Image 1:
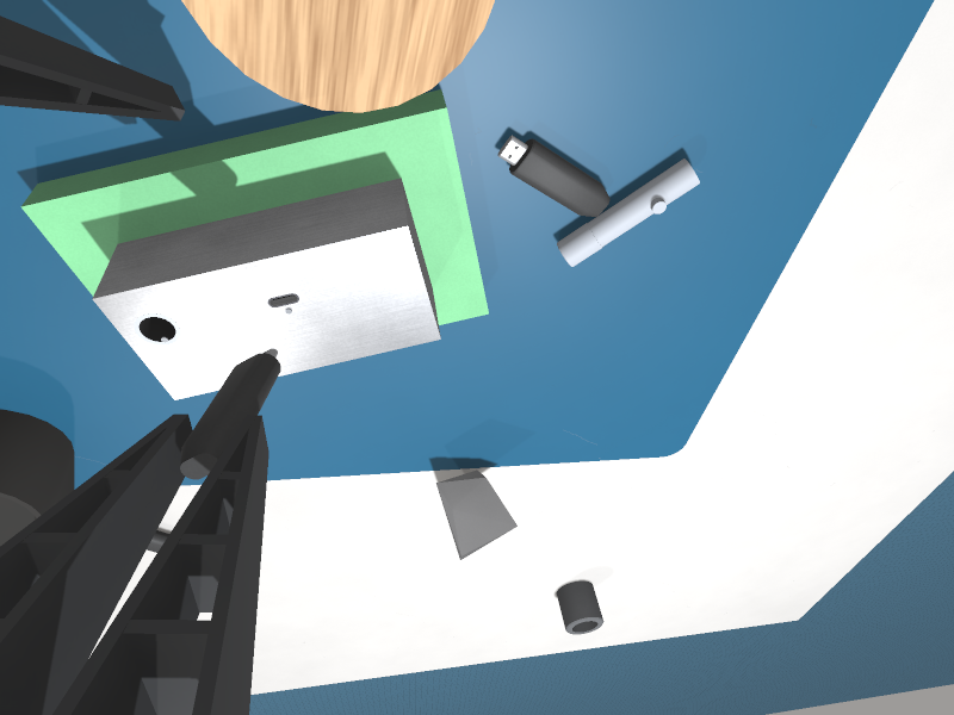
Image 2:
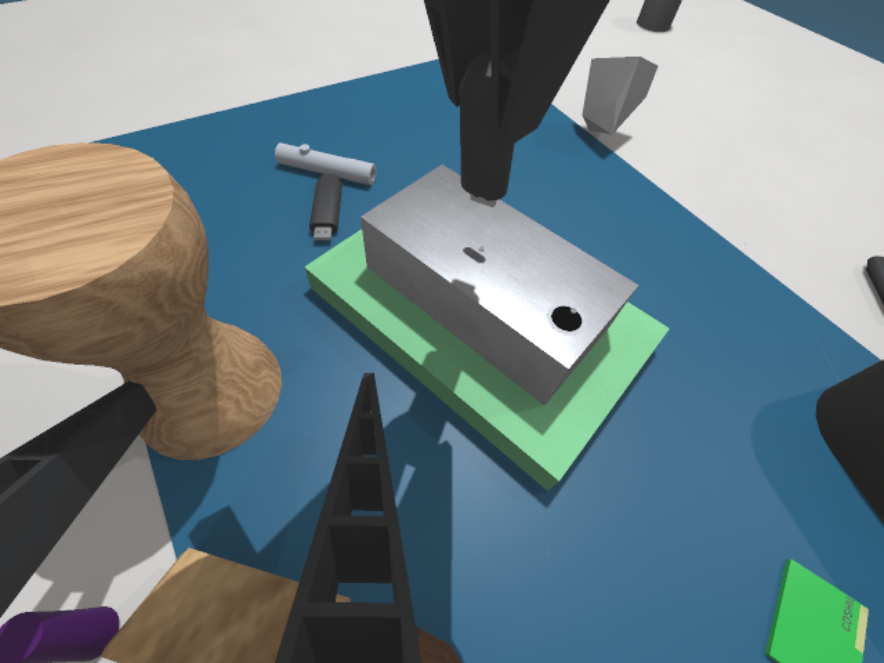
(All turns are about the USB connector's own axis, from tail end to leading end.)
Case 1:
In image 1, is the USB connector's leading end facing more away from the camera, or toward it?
Away
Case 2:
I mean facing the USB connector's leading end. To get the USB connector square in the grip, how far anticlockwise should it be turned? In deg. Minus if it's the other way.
30
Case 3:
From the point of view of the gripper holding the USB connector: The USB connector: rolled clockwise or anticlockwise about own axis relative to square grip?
Anticlockwise
